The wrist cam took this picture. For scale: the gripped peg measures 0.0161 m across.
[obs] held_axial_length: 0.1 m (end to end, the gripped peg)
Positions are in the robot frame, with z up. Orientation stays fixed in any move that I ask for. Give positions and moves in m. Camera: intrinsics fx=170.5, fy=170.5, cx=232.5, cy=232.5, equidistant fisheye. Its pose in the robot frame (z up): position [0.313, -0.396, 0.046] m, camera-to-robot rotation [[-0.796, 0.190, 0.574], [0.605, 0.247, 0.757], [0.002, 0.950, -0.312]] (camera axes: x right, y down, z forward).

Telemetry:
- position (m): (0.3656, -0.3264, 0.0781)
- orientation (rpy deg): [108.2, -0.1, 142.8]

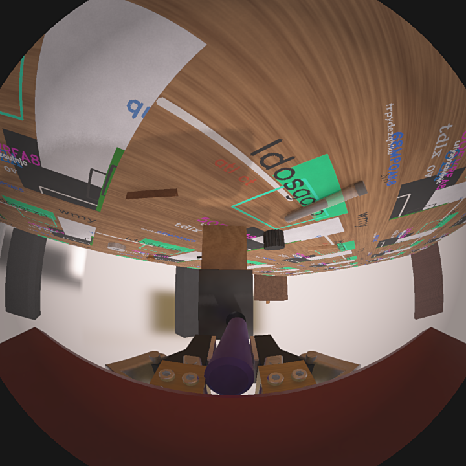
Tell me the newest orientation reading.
[108.2, -0.1, 142.8]
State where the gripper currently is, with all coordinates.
(0.3656, -0.3264, 0.0781)
